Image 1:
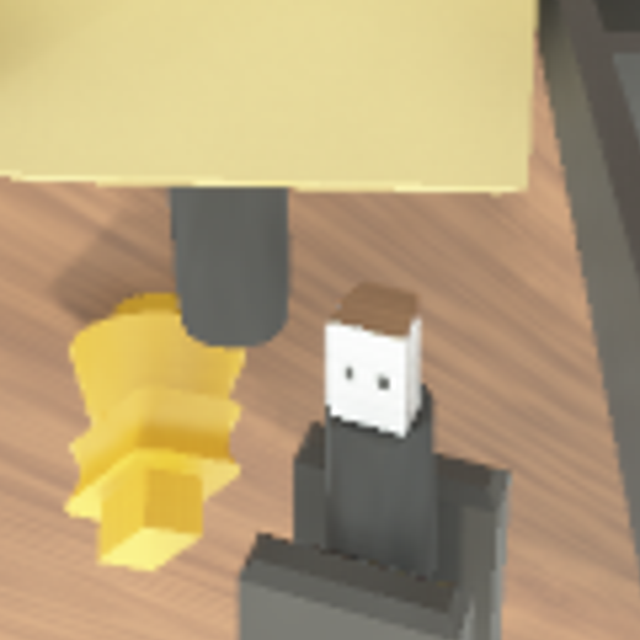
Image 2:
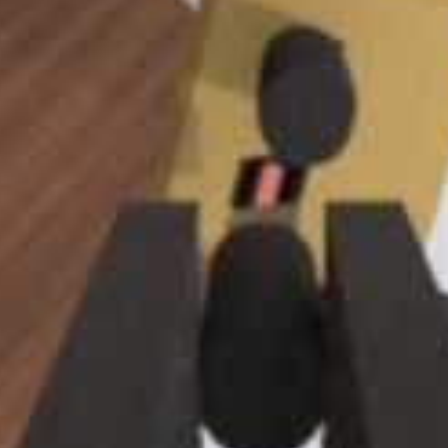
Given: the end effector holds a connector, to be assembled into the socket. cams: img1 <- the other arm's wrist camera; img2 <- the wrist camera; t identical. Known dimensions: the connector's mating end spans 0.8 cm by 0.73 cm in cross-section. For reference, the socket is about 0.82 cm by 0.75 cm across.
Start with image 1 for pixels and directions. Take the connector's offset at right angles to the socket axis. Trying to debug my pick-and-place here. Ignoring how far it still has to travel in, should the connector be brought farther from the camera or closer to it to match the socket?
Closer
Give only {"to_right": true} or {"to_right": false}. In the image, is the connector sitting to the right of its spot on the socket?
{"to_right": false}
